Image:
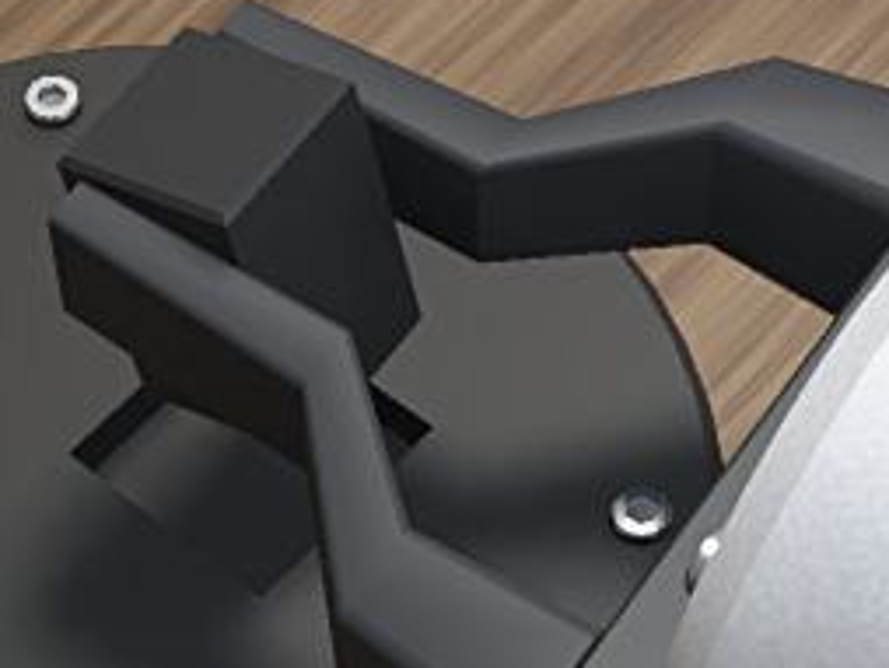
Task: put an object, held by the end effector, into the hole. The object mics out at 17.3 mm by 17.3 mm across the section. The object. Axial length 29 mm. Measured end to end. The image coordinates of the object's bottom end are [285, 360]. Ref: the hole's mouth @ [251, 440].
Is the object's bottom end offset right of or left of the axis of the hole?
right

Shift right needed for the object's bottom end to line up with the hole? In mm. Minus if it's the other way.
-4

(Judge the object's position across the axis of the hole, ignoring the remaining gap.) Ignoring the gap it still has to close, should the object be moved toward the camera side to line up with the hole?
Yes

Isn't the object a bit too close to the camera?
No

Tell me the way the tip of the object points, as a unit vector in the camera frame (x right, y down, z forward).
[0.20, 0.63, 0.75]

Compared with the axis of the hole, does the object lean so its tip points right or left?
right

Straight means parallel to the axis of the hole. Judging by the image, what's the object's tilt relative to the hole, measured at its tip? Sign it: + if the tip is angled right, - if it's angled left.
10°

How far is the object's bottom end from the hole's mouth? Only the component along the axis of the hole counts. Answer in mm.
9 mm

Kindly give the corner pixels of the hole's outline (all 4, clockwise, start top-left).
[67, 453], [242, 290], [435, 427], [261, 599]

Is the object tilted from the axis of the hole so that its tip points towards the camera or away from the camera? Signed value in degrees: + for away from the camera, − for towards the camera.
-10

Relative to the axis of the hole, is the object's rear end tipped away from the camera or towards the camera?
away

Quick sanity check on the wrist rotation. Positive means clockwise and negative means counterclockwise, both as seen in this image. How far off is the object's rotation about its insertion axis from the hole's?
-7°

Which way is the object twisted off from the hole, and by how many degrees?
Counterclockwise, 7°

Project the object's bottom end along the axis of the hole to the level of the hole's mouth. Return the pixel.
[290, 418]

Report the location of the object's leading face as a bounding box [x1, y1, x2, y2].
[157, 270, 413, 455]
